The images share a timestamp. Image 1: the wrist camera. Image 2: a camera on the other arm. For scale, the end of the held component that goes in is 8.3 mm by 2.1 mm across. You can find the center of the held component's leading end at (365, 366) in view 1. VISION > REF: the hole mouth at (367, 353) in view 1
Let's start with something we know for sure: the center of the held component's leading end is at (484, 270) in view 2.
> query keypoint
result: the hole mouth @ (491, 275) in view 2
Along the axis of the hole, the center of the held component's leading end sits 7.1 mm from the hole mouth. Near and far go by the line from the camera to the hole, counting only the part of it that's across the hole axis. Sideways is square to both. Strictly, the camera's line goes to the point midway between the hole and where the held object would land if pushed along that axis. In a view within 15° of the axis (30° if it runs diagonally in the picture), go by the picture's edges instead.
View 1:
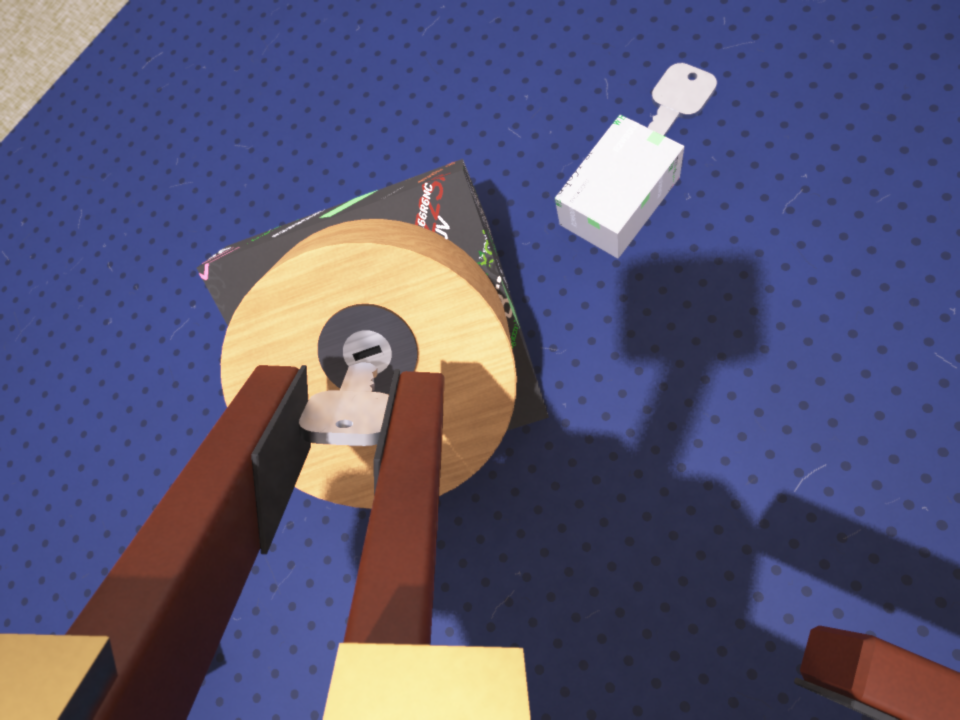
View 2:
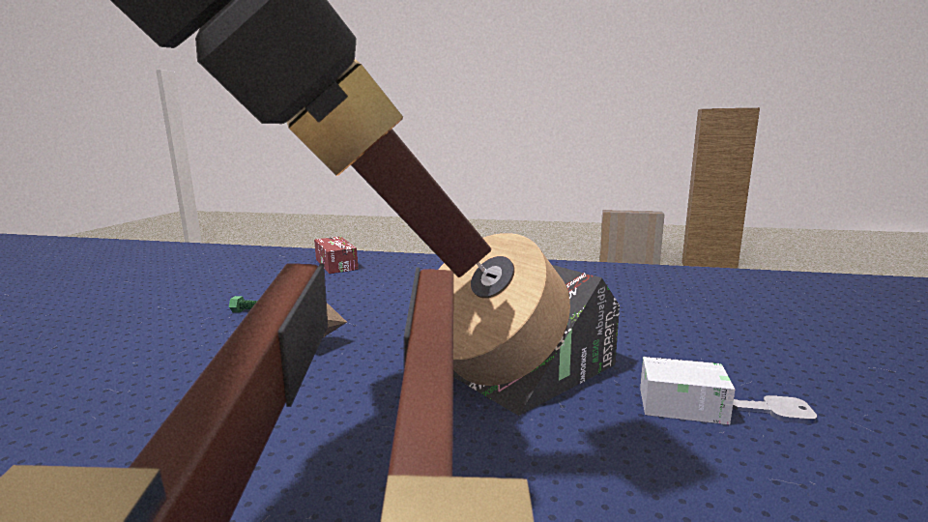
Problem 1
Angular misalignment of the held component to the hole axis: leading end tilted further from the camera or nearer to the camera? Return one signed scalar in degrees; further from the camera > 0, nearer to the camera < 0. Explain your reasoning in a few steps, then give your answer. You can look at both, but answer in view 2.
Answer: Leading end at (484, 270)
10 mm back along its center line: (475, 260)
If it were straight, that would be at (475, 260)
The difference has a component of 0.0 px nearer to the camera
At about 1.08 px/mm, that's 0.0 / 1.08 = 0.0 mm
Its back end leans asin(0.0 / 10) = 0° that way
So: 0
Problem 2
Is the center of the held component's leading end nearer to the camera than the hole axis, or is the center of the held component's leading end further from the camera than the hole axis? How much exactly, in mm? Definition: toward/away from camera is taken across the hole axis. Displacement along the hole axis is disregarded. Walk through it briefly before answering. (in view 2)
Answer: View 2: leading end at (484, 270), hole at (491, 275)
View 1: leading end at (365, 366), hole at (367, 353)
Let g be the gap along the axis, d the offset away from view 2's camera, and s the offset to the right in view 2
s ≈ -1.0 mm
In view 2 it looks 5.1 mm out along the axis: 0.76 g + 0.65 d = 5.1
In view 1 it looks 0.7 mm across the axis (right is positive): -0.94 d - 0.33 s = 0.7
Solving: g = 7.0 mm, d = -0.4 mm
So: 0.4 mm nearer
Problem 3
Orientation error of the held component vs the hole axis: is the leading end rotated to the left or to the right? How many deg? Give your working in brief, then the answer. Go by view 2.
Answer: Leading end at (484, 270)
10 mm back along its center line: (475, 260)
If it were straight, that would be at (475, 260)
The difference has a component of 0.1 px to the left
At about 1.75 px/mm, that's 0.1 / 1.75 = 0.1 mm
Its back end leans asin(0.1 / 10) = 1° that way, so its leading end points to the right
So: 1° right
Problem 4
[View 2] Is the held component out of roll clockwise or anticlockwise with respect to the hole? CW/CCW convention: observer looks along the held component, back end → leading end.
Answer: Clockwise
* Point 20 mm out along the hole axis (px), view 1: (357, 382)
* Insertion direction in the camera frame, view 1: [-0.02, -0.40, 0.92]
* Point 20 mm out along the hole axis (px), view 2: (473, 255)
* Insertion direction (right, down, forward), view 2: [0.53, 0.59, 0.61]
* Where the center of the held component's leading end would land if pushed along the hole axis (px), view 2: (490, 277)
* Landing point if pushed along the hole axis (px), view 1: (368, 356)
